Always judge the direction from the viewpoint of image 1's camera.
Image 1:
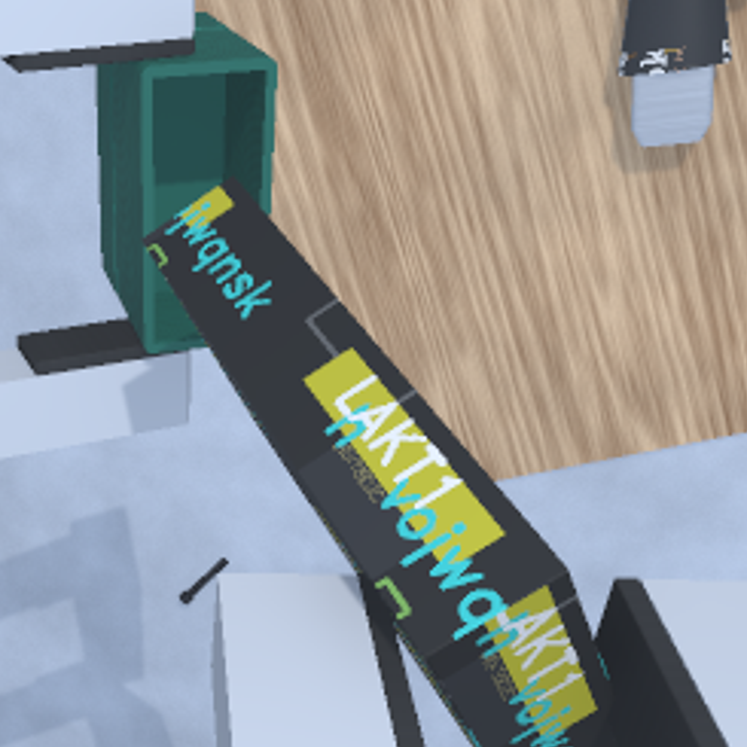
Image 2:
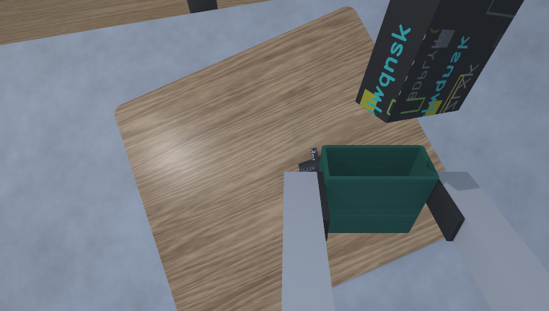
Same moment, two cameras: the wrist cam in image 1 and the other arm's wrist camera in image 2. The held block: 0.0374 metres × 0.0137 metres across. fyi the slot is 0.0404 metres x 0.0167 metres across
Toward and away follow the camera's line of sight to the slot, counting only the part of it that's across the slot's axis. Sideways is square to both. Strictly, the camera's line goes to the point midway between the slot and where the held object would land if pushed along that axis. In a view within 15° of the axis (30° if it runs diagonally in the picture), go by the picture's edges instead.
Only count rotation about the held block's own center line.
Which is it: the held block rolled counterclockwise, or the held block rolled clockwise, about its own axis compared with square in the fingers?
Counterclockwise
